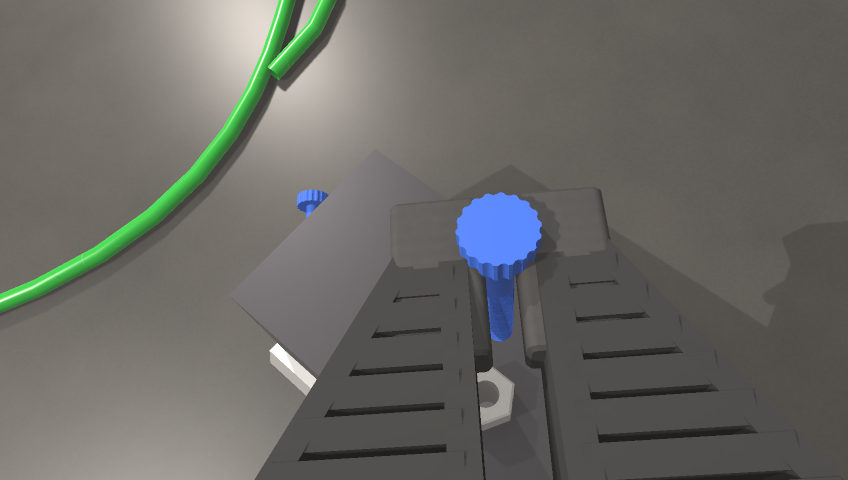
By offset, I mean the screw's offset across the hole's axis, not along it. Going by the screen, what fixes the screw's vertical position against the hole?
Bring it lower
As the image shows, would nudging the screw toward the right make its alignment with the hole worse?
Yes
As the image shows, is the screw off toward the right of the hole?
Yes
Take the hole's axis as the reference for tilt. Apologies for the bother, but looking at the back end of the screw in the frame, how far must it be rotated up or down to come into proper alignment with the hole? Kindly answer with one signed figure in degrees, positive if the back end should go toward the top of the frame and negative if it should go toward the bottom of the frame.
-4°
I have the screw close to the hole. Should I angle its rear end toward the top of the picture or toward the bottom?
Bottom
